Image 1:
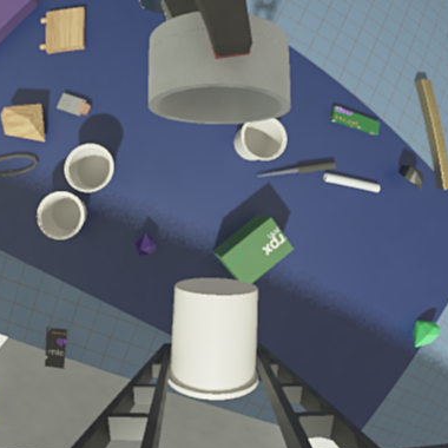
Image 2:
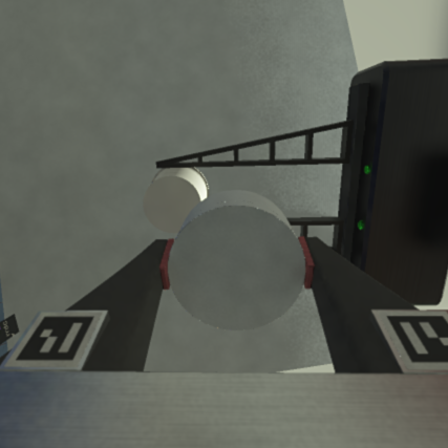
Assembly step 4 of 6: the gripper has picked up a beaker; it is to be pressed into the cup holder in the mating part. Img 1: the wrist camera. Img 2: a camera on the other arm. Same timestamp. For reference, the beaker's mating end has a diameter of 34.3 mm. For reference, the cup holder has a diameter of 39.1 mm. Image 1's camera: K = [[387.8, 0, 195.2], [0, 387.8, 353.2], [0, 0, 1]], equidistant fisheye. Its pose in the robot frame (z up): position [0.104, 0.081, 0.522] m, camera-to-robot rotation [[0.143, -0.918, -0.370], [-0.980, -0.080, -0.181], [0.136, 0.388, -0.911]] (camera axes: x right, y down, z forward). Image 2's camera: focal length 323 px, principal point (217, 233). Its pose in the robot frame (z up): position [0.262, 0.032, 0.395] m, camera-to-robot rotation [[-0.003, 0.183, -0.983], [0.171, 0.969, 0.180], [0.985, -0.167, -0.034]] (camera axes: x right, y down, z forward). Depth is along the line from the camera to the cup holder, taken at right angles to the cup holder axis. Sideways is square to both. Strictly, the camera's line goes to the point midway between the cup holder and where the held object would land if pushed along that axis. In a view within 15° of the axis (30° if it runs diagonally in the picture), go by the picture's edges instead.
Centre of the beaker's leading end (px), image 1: (216, 286)
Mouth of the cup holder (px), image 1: (219, 106)
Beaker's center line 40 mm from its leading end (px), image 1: (212, 373)
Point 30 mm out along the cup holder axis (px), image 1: (219, 197)
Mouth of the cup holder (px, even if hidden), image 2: (235, 245)
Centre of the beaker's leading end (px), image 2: (172, 205)
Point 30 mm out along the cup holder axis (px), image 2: (235, 223)
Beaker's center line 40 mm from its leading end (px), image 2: (179, 193)
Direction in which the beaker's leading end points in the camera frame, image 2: [0.01, 0.30, -0.95]
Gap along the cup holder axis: 64.5 mm
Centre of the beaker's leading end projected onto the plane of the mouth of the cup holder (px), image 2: (143, 244)
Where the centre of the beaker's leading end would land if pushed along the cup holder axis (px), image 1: (217, 132)
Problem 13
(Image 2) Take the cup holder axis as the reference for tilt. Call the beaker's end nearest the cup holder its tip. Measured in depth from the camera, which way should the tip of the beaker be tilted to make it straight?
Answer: Away from the camera
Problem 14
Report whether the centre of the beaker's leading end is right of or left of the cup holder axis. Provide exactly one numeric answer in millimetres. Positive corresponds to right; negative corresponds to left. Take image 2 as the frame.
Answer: -34.3
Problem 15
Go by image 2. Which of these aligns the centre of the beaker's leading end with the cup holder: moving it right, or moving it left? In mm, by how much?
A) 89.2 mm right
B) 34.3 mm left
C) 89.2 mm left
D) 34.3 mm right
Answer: D
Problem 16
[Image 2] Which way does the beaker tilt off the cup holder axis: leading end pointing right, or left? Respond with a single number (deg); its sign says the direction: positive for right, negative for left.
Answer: 2
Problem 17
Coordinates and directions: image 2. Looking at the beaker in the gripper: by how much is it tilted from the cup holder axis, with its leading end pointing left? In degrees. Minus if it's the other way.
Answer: -2
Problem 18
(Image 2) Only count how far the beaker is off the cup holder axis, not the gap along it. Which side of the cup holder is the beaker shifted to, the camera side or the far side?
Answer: The far side, 12.7 mm.
